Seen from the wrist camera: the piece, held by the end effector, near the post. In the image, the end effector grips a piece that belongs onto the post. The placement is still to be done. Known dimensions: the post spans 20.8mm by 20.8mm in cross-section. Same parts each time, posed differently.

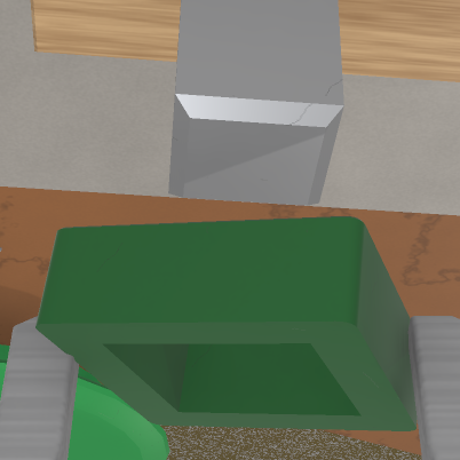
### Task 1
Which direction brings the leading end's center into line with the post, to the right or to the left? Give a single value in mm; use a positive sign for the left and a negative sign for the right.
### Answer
-0.1
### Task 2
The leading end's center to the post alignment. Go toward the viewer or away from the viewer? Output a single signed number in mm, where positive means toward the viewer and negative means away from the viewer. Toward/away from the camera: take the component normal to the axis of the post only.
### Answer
4.9
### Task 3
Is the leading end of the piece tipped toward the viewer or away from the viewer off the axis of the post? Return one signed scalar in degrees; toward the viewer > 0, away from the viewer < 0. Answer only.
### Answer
8
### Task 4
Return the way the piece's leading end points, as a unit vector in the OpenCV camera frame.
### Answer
[0.12, -0.86, 0.49]

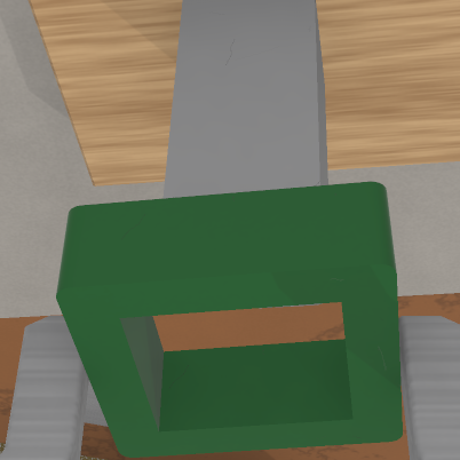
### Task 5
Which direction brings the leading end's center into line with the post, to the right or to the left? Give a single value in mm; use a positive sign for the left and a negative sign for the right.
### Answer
-0.8
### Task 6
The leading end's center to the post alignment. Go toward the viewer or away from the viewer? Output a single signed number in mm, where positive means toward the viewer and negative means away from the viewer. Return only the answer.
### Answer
-7.6
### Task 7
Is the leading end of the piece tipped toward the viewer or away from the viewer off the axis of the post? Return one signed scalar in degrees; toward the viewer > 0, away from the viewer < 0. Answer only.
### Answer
-1
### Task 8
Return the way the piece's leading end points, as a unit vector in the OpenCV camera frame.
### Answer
[0.00, -0.72, 0.69]
